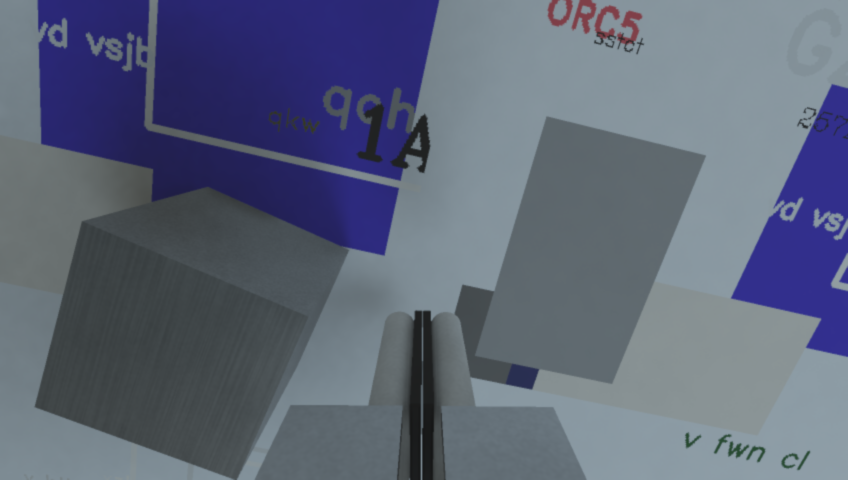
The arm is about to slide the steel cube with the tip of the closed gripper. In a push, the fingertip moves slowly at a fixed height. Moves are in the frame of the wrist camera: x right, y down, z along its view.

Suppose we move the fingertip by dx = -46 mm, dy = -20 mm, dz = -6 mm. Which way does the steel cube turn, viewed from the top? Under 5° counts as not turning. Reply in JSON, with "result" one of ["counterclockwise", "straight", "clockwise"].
{"result": "counterclockwise"}
